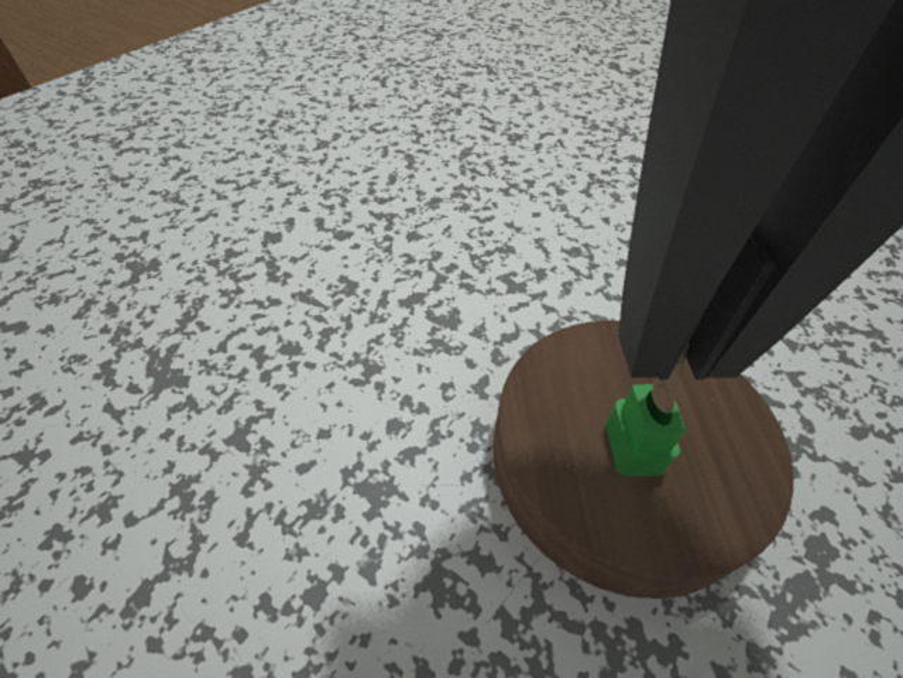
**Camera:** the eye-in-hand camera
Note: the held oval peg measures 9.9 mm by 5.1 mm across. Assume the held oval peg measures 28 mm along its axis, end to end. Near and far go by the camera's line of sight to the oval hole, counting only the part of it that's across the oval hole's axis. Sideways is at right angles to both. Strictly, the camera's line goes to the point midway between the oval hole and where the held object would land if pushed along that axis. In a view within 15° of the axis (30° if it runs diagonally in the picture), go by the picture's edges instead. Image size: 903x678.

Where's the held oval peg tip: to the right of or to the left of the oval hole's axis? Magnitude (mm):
0 mm

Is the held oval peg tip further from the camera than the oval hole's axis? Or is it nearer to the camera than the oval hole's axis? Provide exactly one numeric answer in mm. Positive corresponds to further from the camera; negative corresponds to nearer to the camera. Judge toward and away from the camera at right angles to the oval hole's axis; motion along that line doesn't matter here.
1

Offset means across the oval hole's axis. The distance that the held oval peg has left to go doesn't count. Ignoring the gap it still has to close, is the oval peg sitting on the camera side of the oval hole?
No

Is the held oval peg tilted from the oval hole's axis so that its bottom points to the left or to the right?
right

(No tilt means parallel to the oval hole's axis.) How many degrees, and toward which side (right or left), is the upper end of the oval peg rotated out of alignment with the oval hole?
12° to the left

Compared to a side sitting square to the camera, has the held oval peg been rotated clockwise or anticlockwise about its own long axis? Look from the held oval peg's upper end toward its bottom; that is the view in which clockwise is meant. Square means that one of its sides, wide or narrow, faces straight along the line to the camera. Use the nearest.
anticlockwise
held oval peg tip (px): [662, 398]
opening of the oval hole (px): [658, 407]
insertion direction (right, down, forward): [0.00, 0.63, 0.78]
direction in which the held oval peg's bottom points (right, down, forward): [0.18, 0.69, 0.70]
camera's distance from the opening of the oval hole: 15.2 cm
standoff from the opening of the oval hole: 3 mm
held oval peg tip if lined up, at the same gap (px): [662, 401]
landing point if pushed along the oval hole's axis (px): [658, 404]
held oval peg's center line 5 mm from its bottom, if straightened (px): [669, 388]
